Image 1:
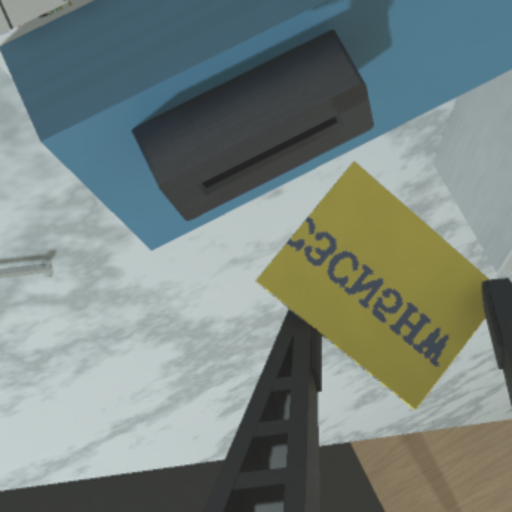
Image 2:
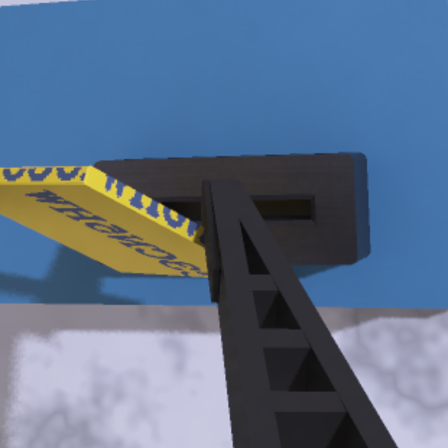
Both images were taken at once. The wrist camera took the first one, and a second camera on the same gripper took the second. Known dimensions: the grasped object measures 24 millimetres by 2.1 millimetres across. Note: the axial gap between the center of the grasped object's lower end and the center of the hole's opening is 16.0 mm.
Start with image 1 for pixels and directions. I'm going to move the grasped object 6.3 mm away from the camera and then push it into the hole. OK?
Not yet. Swing the grasped object's rear end 23° left and 26° toward the camera, pivoting on its leading end. Turn it 5° counterclockwise, as seen from its rear end. Then make that move, and slide it straight in.

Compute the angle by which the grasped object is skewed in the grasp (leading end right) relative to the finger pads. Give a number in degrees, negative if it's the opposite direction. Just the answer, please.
-42
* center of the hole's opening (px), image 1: (272, 155)
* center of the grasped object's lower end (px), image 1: (304, 220)
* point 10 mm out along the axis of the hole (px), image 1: (298, 204)
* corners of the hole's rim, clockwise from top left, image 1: (202, 185), (337, 117), (339, 125), (207, 192)
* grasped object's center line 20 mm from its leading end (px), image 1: (403, 303)
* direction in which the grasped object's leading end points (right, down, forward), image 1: [-0.76, -0.62, -0.21]
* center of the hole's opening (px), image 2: (220, 211)
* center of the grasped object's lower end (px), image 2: (192, 268)
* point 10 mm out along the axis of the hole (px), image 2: (200, 215)
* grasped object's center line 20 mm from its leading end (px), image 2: (84, 213)
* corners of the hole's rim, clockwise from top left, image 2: (134, 202), (309, 199), (310, 220), (134, 222)
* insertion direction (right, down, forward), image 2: [0.36, 0.03, 0.93]
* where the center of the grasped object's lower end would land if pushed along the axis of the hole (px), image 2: (224, 257)
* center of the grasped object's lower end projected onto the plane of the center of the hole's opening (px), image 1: (260, 137)
